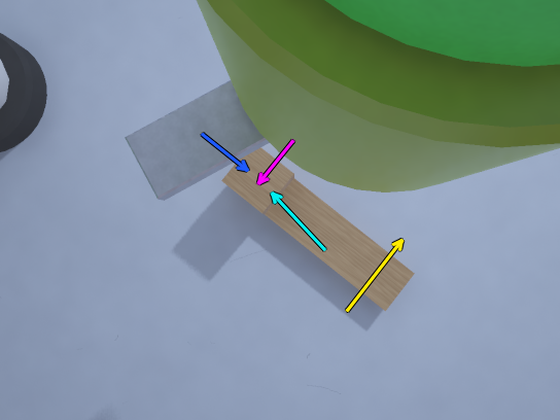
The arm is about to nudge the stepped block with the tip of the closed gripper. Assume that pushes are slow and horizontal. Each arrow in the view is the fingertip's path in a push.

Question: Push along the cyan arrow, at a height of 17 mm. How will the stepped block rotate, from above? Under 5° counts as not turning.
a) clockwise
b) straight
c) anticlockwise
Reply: b
